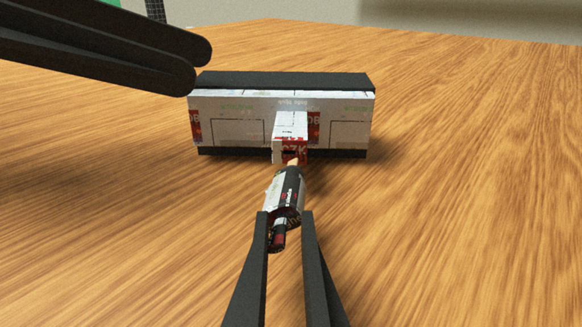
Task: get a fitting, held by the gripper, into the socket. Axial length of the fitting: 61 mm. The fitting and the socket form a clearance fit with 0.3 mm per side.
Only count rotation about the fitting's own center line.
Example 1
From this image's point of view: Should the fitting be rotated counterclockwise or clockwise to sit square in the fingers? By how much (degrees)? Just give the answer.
Clockwise, 32°

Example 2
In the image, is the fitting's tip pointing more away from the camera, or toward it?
Away
